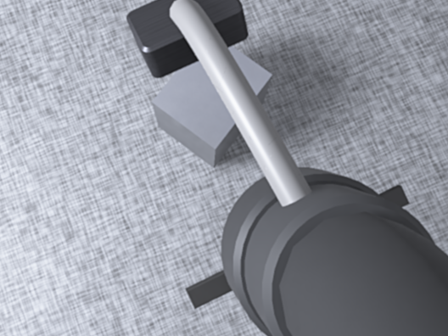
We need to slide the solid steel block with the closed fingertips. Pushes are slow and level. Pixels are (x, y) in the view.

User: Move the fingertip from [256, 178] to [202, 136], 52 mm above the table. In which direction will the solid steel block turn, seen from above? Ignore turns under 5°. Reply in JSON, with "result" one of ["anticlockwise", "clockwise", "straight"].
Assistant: {"result": "clockwise"}
